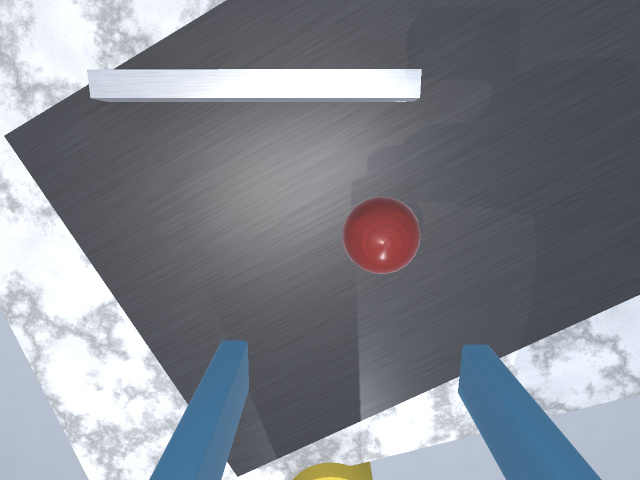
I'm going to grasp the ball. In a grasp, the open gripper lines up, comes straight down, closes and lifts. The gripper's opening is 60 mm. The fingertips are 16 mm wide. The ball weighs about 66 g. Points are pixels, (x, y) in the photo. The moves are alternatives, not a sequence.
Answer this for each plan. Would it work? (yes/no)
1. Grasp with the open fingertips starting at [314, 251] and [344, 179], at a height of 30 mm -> no
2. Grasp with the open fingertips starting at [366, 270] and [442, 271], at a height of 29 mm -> no
